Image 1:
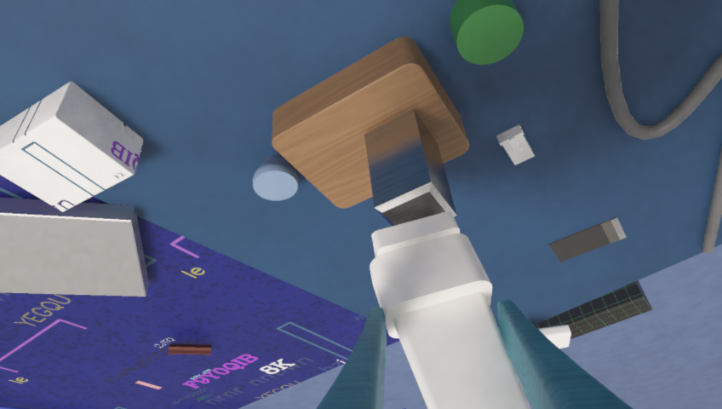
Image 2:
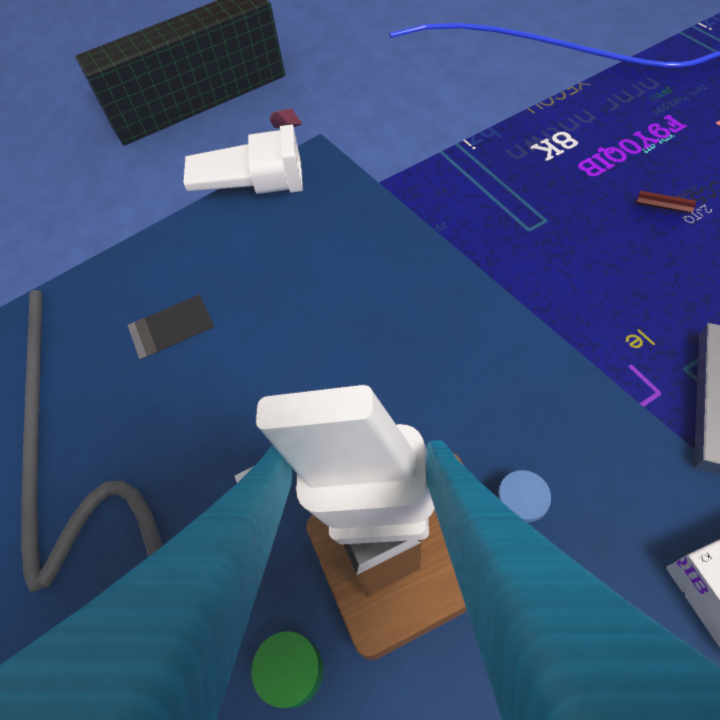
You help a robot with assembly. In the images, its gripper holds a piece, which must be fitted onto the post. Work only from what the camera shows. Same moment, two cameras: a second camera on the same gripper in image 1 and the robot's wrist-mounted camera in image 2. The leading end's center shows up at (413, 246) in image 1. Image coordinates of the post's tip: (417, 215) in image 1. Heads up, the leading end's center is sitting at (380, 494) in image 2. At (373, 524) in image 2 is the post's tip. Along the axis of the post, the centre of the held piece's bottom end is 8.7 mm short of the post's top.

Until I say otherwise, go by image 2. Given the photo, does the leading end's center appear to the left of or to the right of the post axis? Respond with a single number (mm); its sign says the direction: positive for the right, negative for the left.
4.2

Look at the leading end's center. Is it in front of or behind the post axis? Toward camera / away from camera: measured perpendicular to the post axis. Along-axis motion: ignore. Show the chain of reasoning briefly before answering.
Image 2: leading end at (380, 494), post at (373, 524)
Image 1: leading end at (413, 246), post at (417, 215)
Let g be the gap along the axis, d the offset away from image 2's camera, and s the offset to the right in image 2
s ≈ 4.2 mm
In image 2 it looks 8.5 mm out along the axis: 0.28 g + 0.96 d - 0.04 s = 8.5
In image 1 it looks 11.0 mm out along the axis: 0.79 g + 0.61 d + 0.05 s = 11.0
Solving: g = 8.6 mm, d = 6.5 mm
Answer: Behind

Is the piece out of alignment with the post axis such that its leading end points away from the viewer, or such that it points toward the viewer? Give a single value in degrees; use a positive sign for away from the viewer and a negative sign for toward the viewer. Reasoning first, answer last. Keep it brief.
If it were straight, the piece would be seen about 19° from end-on
It's seen about 19° from end-on
Its rear end leans 19 - 19 = 0°
Answer: 0

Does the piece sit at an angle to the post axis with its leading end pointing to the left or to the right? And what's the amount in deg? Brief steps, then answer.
Leading end at (380, 494)
50 mm back along its center line: (339, 441)
If it were straight, that would be at (370, 430)
The difference has a component of 32.4 px to the left
At about 3.99 px/mm, that's 32.4 / 3.99 = 8.1 mm
Its rear end leans asin(8.1 / 50) = 9° that way, so its leading end points to the right
Answer: Right, 9°

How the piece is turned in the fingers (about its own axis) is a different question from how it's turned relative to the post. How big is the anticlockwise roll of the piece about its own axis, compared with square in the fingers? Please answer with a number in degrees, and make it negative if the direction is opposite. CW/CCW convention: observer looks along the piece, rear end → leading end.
1

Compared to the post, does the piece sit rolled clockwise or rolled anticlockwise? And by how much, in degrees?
Clockwise, 25°

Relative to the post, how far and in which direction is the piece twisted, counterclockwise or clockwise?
It's twisted 25° clockwise.
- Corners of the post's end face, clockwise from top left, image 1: (382, 212), (429, 191), (451, 218), (406, 237)
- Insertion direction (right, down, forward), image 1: [-0.09, -0.76, 0.65]
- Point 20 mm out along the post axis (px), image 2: (369, 505)
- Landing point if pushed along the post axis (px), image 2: (382, 503)
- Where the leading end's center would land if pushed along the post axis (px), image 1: (410, 228)

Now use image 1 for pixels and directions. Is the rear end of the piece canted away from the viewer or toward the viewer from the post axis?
Toward

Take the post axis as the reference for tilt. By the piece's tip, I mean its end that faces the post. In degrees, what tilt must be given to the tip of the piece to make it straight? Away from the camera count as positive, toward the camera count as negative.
-2°
